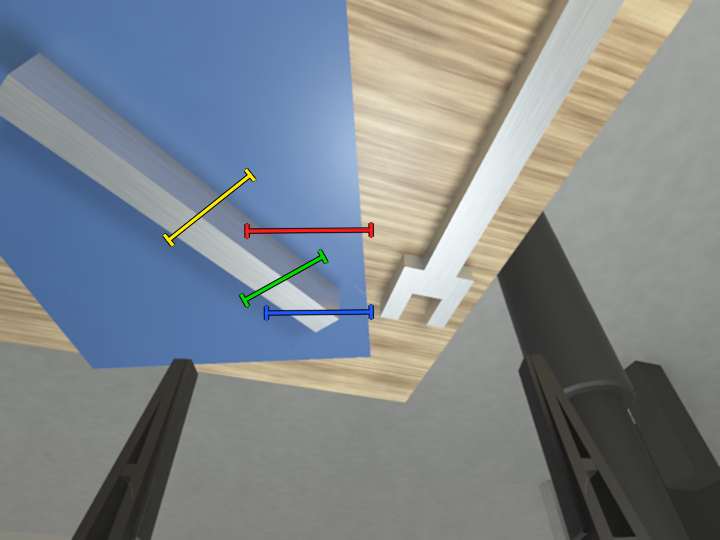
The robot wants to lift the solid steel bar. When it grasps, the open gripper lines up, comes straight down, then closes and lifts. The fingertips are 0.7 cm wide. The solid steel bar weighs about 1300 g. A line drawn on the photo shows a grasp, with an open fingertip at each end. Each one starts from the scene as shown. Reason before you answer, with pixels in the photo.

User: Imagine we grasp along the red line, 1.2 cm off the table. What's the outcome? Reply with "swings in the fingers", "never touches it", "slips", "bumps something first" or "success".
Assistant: Open fingertips: [247, 231] and [371, 230]
Way in: a finger hits the solid steel bar at [241, 251].
Answer: bumps something first

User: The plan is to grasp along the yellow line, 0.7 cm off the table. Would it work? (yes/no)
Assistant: Open fingertips: [168, 240] and [250, 175]
Way in: clear.
The fingers overlap it by 2.2 cm from their tips.
Width at the pads: 2.3 cm
Once gripped, the pads press on it head-on.
Weight: about 1300 g
Center of mass: [204, 220], 0.2 cm horizontally from the middle of where it's gripped
The pads can hold that.
Answer: yes
